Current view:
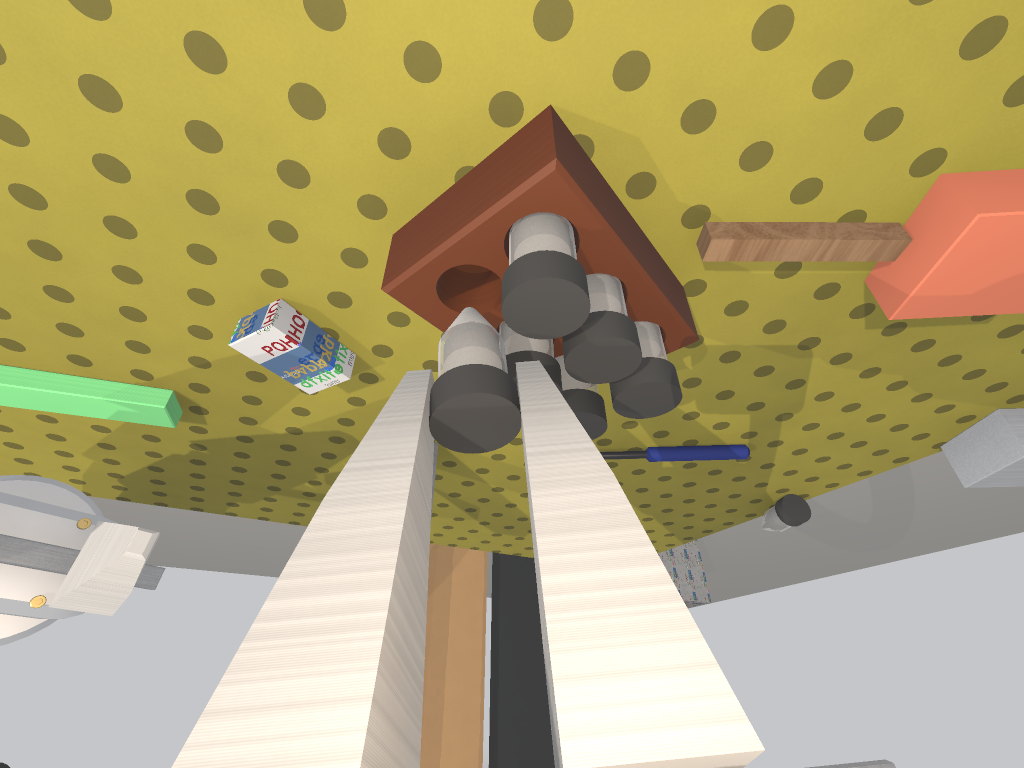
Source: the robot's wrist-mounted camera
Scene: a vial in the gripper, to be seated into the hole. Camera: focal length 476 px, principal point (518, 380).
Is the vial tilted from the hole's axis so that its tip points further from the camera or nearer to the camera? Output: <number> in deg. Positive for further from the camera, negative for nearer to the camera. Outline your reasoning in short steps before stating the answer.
If it were straight, the vial would be seen about 47° from end-on
It's seen about 36° from end-on
Its back end leans 47 - 36 = 11° nearer to the camera, so its tip points further from the camera
=> 11
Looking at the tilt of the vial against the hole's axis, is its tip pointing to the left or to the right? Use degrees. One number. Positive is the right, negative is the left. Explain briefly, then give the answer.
Tip at (469, 313)
30 mm back along its center line: (473, 379)
If it were straight, that would be at (464, 392)
The difference has a component of 7.9 px to the right
At about 3.66 px/mm, that's 7.9 / 3.66 = 2.2 mm
Its back end leans asin(2.2 / 30) = 4° that way, so its tip points to the left
=> -4
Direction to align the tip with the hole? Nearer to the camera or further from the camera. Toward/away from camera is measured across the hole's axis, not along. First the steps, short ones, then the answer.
Tip at (469, 313), hole at (470, 291)
Gap along the axis ≈ 7.3 mm
Pushed straight in, it lands at (470, 296)
Its miss has a component of 5.6 px further from the camera
Scale that way ≈ 2.24 px/mm
Offset = 5.6 / 2.24 = 2.5 mm
=> nearer
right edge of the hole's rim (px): (504, 293)
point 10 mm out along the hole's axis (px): (469, 314)
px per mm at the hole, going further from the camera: 2.3
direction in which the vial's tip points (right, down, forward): [-0.11, -0.69, 0.71]
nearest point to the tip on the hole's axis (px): (469, 307)
